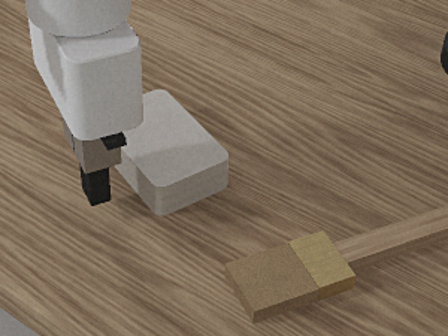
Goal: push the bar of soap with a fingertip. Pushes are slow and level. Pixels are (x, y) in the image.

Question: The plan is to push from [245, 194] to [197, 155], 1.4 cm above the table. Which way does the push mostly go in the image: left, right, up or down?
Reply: left

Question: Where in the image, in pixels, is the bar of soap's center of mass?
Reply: [160, 149]

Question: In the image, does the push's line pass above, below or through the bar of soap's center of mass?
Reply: Above it

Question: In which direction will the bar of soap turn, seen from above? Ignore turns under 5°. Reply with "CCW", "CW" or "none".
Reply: CCW
